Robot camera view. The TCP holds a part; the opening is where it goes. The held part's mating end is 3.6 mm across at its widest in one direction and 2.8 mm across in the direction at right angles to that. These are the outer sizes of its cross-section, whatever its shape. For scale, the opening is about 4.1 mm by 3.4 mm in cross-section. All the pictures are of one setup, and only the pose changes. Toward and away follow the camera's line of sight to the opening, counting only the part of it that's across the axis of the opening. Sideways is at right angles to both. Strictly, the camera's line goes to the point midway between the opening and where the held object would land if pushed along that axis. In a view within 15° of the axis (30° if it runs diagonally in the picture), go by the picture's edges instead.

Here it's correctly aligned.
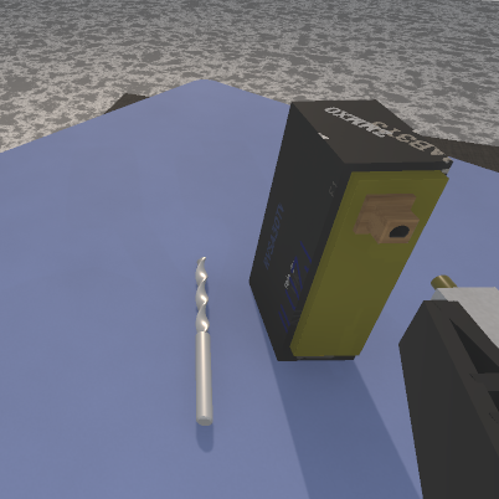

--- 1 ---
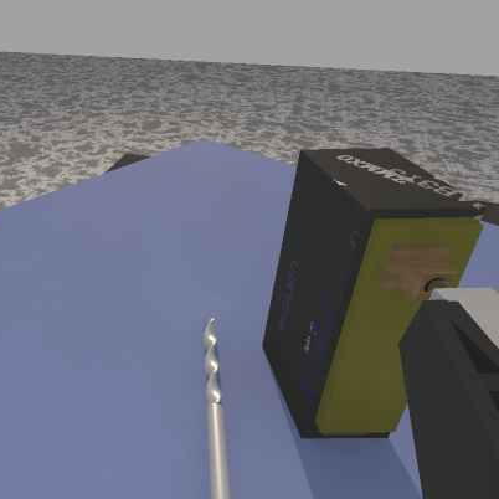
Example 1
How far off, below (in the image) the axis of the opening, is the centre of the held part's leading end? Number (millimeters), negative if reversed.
0
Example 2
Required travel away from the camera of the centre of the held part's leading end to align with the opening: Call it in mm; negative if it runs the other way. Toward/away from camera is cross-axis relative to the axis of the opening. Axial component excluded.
0
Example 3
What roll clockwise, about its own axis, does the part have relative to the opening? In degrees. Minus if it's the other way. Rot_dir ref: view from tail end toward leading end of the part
0.0

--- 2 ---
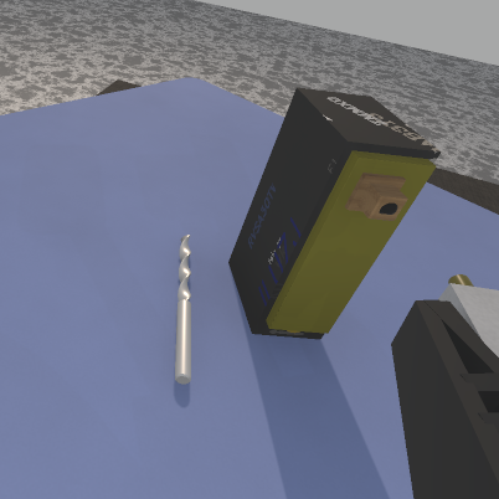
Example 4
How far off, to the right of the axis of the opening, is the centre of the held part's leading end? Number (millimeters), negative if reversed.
+1
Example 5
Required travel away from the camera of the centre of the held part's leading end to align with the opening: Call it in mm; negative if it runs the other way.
+1

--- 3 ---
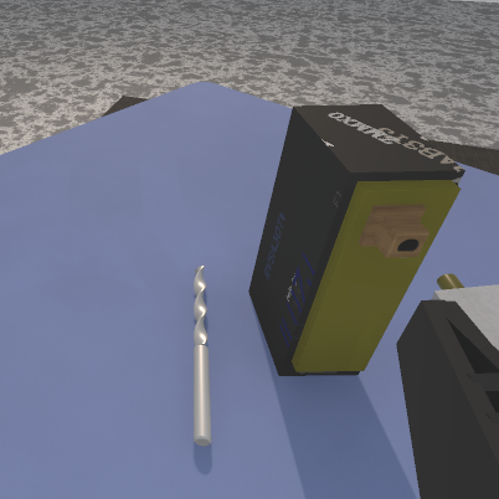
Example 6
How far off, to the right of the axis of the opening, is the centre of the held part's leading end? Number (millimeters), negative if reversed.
+1
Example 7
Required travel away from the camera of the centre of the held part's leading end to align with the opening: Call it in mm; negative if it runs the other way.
-3
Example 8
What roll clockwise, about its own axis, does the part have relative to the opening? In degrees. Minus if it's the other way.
-12.0
